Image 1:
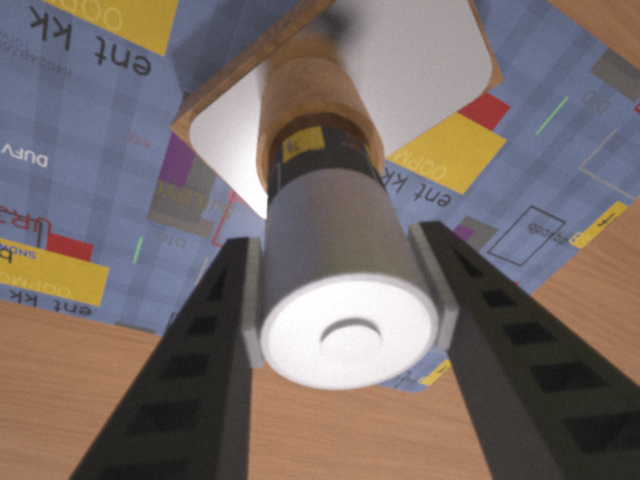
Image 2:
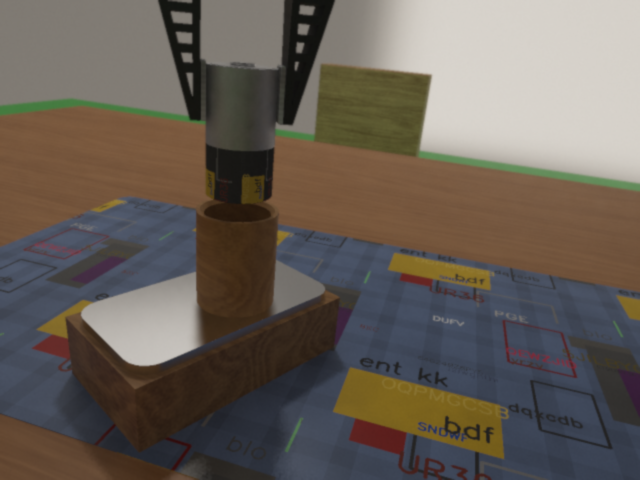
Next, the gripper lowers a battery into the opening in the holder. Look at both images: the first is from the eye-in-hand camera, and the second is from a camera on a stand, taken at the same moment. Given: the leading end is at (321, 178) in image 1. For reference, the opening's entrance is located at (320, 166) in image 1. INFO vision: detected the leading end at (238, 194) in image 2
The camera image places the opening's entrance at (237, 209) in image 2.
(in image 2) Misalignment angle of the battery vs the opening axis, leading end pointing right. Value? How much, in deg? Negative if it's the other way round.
0
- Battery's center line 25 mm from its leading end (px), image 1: (330, 225)
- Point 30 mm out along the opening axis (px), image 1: (330, 219)
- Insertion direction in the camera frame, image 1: [-0.08, -0.61, 0.79]
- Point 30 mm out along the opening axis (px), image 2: (239, 150)
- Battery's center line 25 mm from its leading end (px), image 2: (240, 144)
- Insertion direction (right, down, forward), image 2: [-0.08, 0.92, 0.38]
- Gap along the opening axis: 8.0 mm
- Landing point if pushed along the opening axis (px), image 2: (238, 209)
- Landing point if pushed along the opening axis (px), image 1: (319, 166)
